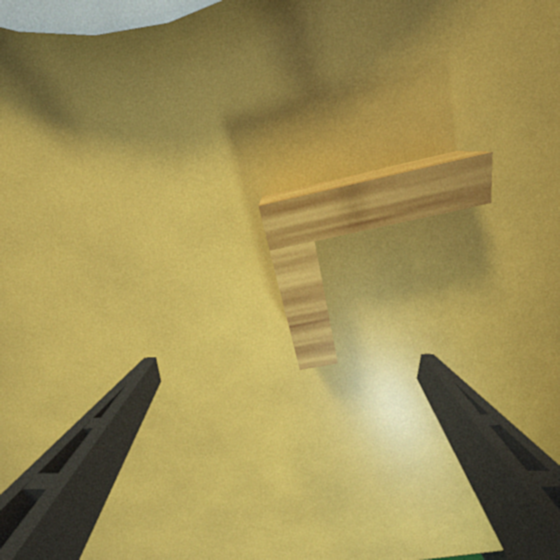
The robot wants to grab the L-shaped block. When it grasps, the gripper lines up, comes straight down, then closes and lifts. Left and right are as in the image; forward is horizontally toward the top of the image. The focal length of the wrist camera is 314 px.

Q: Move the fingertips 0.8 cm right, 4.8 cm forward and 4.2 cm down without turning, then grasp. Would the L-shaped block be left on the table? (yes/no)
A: yes
